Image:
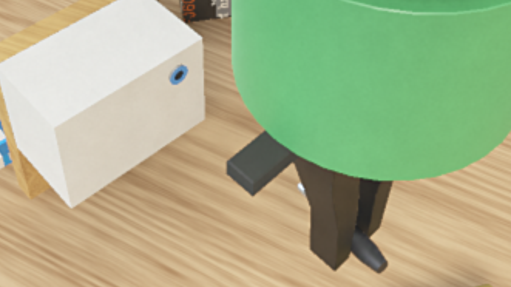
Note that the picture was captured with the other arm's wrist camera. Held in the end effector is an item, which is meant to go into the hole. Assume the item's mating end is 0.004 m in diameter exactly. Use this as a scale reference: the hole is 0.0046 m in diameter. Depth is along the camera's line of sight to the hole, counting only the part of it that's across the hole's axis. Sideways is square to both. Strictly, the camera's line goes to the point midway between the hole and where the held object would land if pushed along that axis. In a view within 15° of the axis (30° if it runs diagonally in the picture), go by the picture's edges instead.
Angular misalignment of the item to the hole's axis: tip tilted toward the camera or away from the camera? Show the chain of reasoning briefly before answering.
Tip at (300, 184)
30 mm back along its center line: (357, 242)
If it were straight, that would be at (365, 240)
The difference has a component of 3.6 px toward the camera
At about 0.93 px/mm, that's 3.6 / 0.93 = 3.9 mm
Its rear end leans asin(3.9 / 30) = 7° that way, so its tip points away from the camera
Answer: away
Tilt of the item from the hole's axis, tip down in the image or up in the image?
up
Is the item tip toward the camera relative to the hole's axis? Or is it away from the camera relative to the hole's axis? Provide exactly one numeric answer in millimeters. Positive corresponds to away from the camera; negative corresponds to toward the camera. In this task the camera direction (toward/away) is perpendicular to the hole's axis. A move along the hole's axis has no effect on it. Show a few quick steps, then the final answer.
Tip at (300, 184), hole at (179, 75)
Gap along the axis ≈ 68.4 mm
Pushed straight in, it lands at (178, 78)
Its miss has a component of 2.1 px away from the camera
Scale that way ≈ 1.38 px/mm
Offset = 2.1 / 1.38 = 1.5 mm
Answer: +1.5
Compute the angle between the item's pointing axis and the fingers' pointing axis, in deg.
84°
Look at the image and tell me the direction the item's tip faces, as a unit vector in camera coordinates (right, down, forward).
[-0.57, -0.48, 0.67]
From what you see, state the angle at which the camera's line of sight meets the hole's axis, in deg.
56°
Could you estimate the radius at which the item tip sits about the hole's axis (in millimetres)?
1.9 mm
